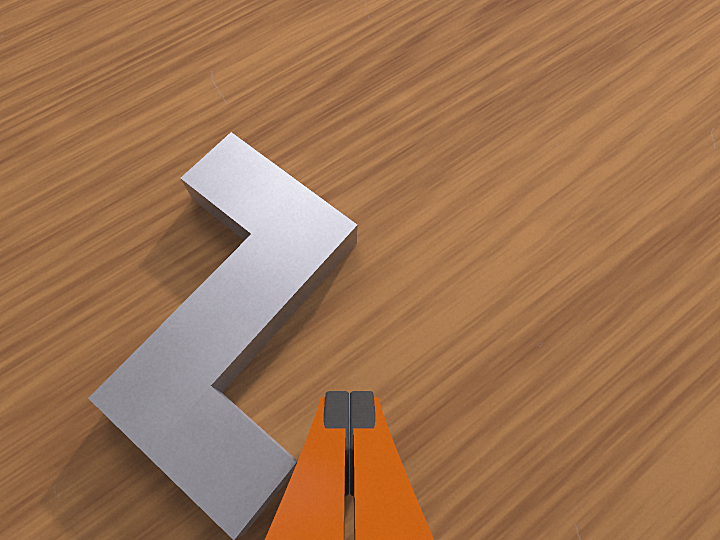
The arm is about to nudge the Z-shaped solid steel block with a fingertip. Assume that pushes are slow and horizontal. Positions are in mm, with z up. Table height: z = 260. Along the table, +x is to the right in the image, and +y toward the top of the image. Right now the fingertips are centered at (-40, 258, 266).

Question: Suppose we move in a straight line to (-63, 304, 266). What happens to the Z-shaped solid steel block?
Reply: It slides, and turns counterclockwise by about 20° (seen from above).

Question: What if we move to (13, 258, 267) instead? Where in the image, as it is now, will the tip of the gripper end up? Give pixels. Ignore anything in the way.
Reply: (556, 411)
